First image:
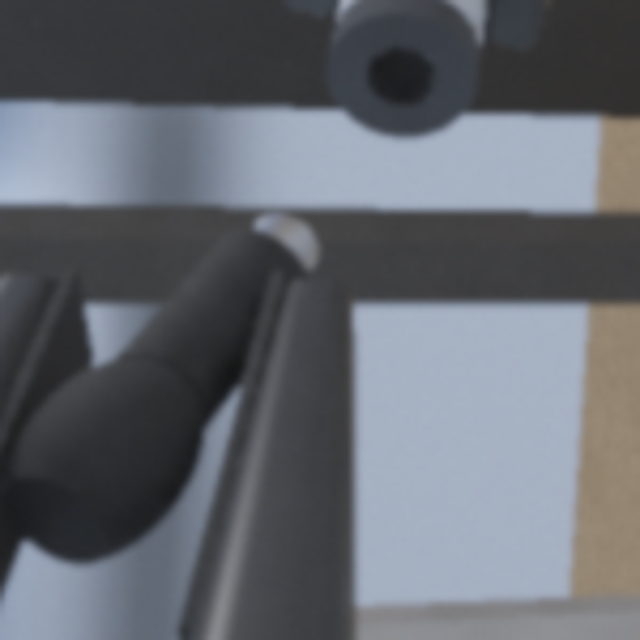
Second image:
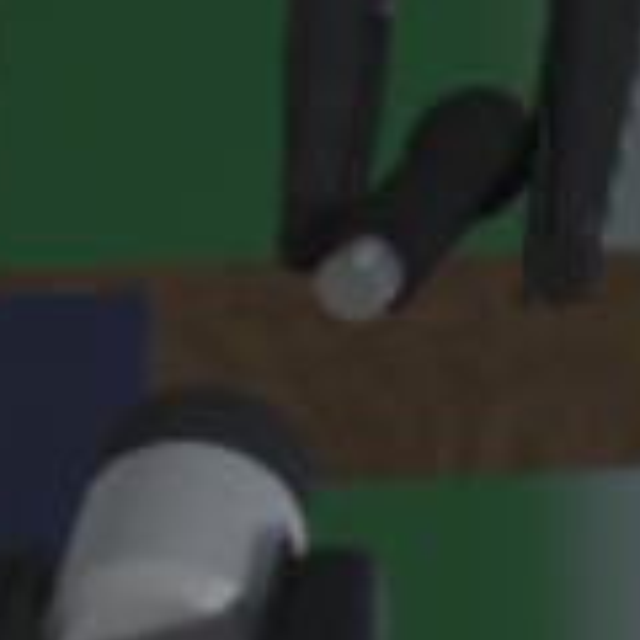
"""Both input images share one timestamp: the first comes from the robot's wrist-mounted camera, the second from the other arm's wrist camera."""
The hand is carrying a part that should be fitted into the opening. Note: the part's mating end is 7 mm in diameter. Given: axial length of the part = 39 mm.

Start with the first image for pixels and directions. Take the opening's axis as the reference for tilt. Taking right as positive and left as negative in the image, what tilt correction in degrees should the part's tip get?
-18.7°
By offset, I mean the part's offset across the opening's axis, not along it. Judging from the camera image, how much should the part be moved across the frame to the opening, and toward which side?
8.2 mm toward the right
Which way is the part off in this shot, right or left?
It's off to the left.
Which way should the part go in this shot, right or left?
It should go right.
